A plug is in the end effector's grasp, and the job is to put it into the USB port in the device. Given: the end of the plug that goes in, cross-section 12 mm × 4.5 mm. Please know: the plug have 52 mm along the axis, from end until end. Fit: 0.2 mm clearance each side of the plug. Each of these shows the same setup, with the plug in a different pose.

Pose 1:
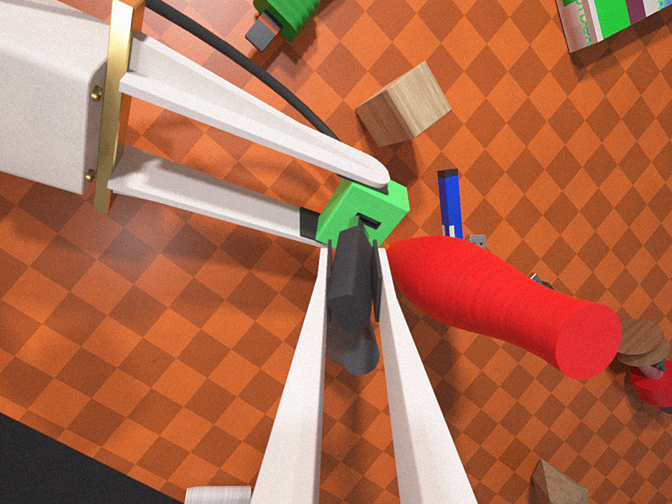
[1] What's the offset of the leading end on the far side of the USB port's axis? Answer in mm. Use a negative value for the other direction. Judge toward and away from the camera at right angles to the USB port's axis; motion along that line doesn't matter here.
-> 1.9

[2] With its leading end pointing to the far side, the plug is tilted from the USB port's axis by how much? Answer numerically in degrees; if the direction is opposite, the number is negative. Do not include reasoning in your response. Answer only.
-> 4.3

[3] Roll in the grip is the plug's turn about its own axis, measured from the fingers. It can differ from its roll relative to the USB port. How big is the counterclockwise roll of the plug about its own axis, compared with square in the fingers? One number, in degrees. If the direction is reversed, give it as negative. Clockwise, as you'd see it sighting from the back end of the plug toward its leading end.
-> 26.4

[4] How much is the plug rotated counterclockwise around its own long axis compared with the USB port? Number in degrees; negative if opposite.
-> -35.7
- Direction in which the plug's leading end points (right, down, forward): [0.13, -0.62, 0.77]
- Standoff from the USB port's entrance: 1.9 mm

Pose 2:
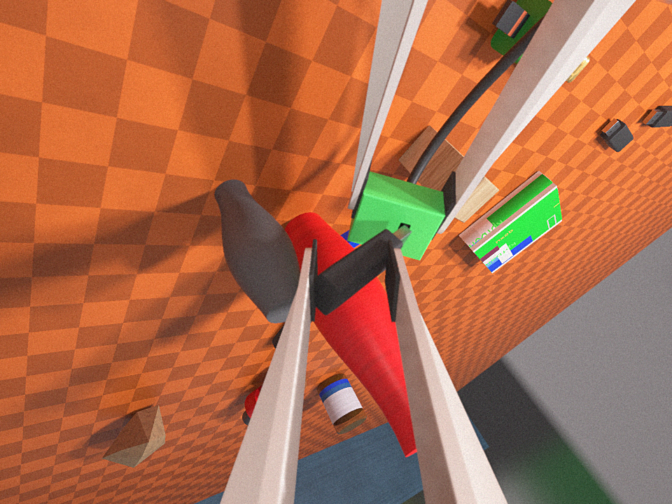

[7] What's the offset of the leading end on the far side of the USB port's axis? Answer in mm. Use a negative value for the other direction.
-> -1.5

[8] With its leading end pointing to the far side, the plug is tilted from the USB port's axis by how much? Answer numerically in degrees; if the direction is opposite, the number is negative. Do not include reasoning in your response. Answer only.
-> 12.1

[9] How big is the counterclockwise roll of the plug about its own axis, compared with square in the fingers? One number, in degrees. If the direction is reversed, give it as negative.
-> -23.4

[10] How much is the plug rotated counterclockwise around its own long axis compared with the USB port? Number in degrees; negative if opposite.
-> -6.0
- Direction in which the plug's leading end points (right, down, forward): [0.65, -0.42, 0.63]
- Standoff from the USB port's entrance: 3.9 mm

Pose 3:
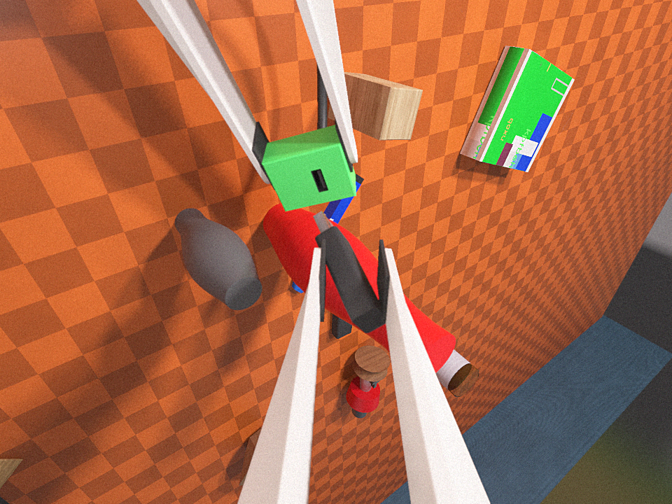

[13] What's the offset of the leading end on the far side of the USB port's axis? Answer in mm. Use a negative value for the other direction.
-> 7.2

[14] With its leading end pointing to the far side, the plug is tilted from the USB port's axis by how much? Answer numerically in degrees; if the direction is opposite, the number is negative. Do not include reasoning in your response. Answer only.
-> -4.6

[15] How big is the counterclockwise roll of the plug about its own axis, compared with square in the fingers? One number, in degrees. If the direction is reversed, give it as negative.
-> 24.5

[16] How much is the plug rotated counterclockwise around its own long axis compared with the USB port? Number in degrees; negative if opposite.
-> 9.8
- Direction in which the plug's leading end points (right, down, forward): [-0.34, -0.74, 0.58]
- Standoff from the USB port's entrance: 18.9 mm

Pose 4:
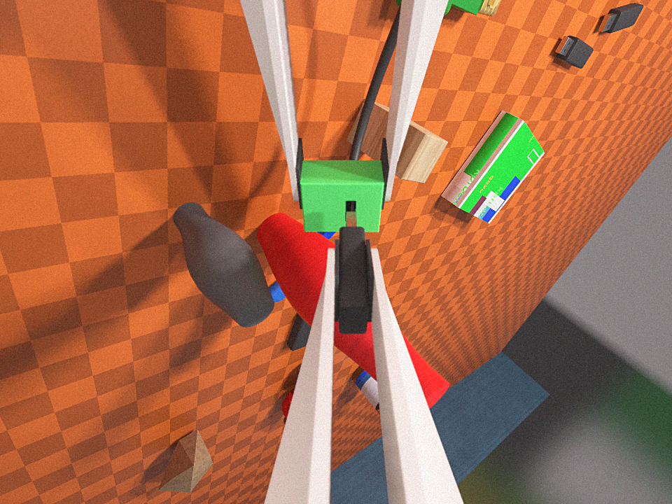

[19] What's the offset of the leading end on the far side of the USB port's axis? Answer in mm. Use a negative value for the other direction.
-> 0.0

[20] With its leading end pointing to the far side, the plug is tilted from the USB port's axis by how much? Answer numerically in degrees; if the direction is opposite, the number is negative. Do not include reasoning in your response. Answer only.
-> 0.0

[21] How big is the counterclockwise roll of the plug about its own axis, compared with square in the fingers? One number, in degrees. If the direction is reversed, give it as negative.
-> 0.0

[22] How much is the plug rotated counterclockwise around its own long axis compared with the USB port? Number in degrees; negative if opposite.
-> 0.0
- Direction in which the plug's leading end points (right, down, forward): [0.02, -0.72, 0.70]
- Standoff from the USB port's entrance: 7.3 mm

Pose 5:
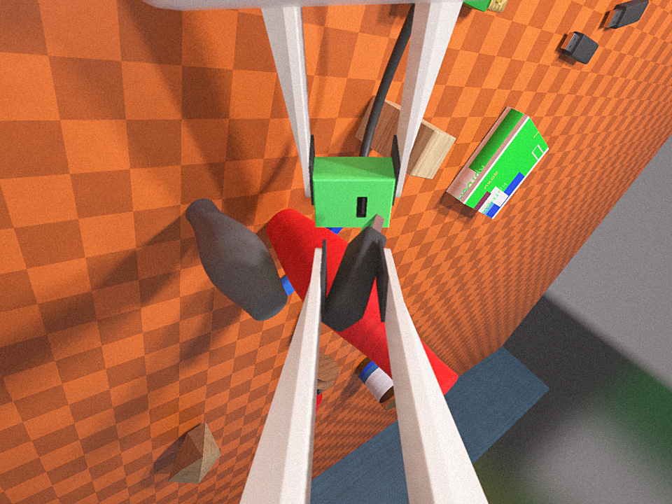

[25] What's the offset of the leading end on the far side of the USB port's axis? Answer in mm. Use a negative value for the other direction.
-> -0.3

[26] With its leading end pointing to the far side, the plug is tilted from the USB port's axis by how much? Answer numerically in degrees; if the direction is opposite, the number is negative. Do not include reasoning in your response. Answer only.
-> 2.5

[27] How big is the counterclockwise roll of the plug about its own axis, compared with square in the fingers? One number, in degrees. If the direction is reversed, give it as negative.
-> -32.0

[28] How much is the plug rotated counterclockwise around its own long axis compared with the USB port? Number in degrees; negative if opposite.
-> -31.9
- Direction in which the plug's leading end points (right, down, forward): [0.29, -0.69, 0.67]
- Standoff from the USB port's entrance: 11.9 mm

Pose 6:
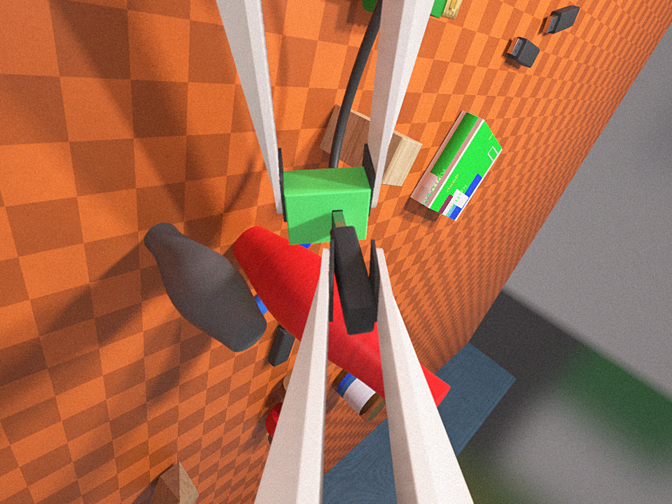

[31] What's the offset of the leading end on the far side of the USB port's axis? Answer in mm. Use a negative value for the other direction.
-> 0.0

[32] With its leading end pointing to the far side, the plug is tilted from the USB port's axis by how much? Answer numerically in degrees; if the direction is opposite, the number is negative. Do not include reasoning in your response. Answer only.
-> -2.5

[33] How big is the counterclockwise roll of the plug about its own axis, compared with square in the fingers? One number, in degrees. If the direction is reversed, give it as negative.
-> -0.3

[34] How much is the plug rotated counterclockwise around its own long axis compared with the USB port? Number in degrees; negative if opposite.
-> 1.0
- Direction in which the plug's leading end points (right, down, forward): [-0.15, -0.73, 0.67]
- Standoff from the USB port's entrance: 0.5 mm

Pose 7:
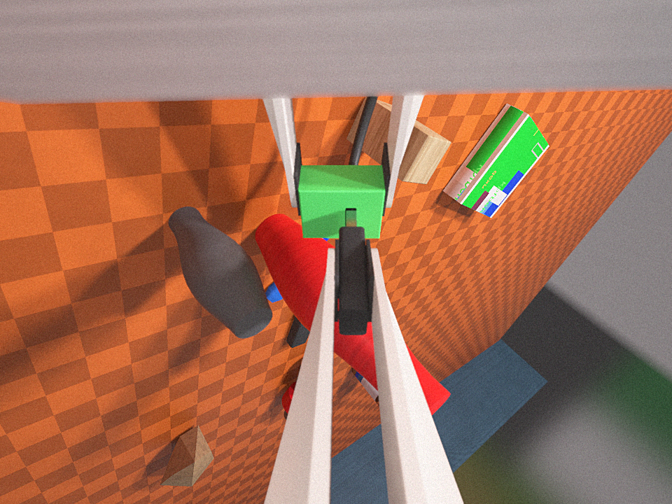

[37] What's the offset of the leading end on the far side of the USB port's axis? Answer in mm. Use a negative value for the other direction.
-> 0.1

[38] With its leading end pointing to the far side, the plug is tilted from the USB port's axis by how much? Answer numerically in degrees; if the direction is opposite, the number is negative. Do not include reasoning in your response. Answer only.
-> -0.1

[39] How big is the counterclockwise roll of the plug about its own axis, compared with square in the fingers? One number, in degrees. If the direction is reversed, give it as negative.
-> 0.0

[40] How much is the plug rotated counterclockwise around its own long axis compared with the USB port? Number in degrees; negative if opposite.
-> 0.0
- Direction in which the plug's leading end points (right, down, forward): [0.01, -0.74, 0.67]
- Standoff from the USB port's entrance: 1.2 mm

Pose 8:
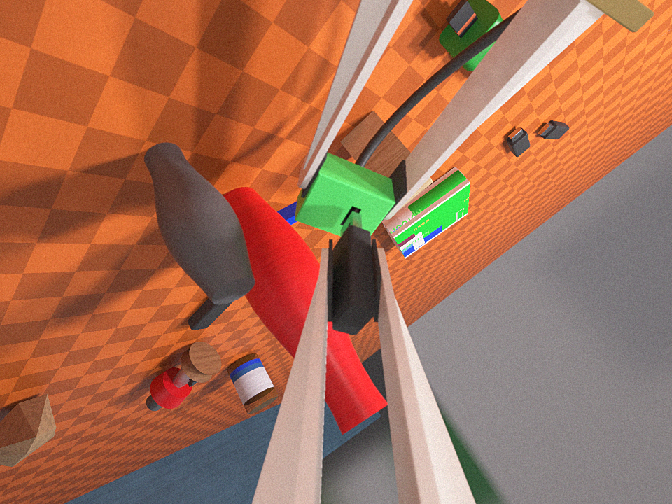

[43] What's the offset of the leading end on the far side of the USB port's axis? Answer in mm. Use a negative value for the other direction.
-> 0.0

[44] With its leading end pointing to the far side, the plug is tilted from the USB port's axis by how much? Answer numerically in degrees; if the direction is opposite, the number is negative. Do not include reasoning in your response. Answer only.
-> 0.0

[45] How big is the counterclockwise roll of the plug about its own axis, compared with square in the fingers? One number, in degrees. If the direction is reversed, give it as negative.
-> -25.3

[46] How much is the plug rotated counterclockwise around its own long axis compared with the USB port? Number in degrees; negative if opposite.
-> 0.0
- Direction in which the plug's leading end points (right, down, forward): [0.02, -0.72, 0.70]
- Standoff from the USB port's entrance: 3.3 mm
